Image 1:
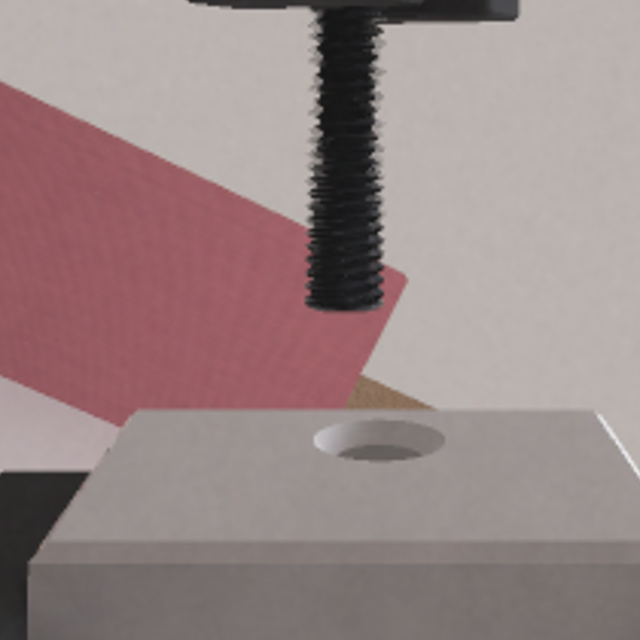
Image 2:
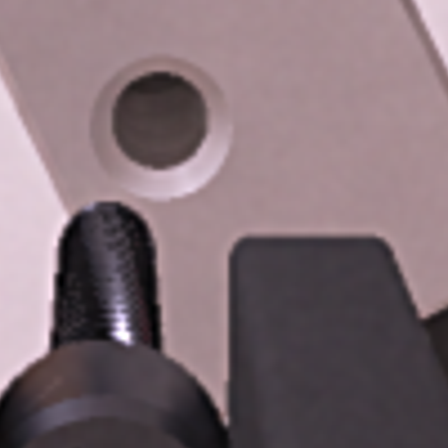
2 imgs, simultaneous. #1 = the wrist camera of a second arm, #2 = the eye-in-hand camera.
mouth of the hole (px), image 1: [379, 439]
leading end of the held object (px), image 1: [344, 305]
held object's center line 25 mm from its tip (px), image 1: [347, 50]
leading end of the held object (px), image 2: [106, 248]
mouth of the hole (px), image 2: [161, 127]
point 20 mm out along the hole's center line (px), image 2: [173, 215]
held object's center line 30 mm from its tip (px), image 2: [104, 440]
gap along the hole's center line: 11 mm
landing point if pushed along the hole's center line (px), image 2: [105, 199]
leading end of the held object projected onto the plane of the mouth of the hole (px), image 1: [344, 416]
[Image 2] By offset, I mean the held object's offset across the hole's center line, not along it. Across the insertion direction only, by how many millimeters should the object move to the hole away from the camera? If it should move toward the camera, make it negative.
-6 mm
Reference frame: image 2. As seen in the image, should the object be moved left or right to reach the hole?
Right
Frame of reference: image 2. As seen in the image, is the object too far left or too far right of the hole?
Too far left
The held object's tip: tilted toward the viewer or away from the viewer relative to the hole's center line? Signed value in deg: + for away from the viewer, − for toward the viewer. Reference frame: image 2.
0
